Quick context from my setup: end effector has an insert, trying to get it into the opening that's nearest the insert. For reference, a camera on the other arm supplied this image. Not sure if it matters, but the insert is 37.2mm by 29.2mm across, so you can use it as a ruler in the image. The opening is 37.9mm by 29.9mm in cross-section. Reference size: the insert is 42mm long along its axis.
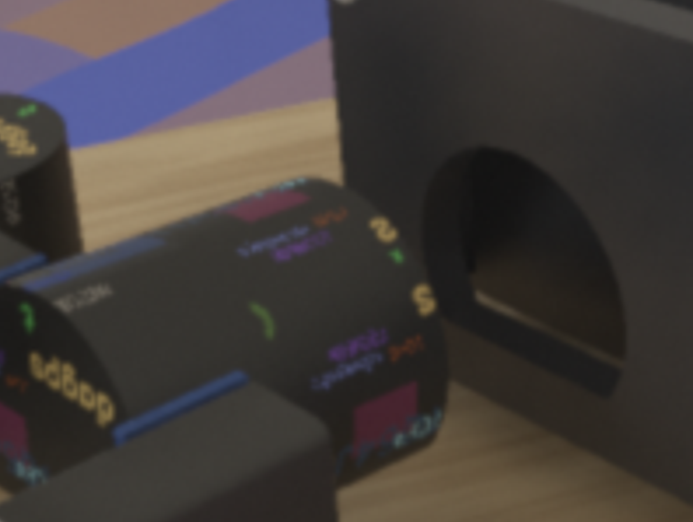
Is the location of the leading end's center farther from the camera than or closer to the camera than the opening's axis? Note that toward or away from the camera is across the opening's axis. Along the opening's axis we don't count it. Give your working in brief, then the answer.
Leading end at [341, 324], opening at [518, 284]
Gap along the axis ≈ 29.2 mm
Pushed straight in, it lands at [516, 242]
Its miss has a component of 17.1 px closer to the camera
Scale that way ≈ 4.69 px/mm
Offset = 17.1 / 4.69 = 3.6 mm
Answer: Closer
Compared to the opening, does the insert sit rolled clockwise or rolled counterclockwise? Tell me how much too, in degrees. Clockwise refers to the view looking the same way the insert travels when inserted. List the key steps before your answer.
Across its leading end, its midline runs from [338, 213] to [345, 430]
Matched to the opening, that would run from [338, 213] to [345, 430]
So it's rolled about 0°
Answer: 0 degrees
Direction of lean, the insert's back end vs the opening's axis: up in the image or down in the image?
Up
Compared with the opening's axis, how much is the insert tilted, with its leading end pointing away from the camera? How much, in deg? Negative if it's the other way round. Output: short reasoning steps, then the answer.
If it were straight, the insert would be seen about 58° from end-on
It's seen about 54° from end-on
Its back end leans 58 - 54 = 4° closer to the camera, so its leading end points farther from the camera
Answer: +4
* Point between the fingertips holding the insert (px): [149, 388]
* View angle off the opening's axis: 53 degrees
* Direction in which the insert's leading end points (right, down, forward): [0.77, -0.28, 0.57]
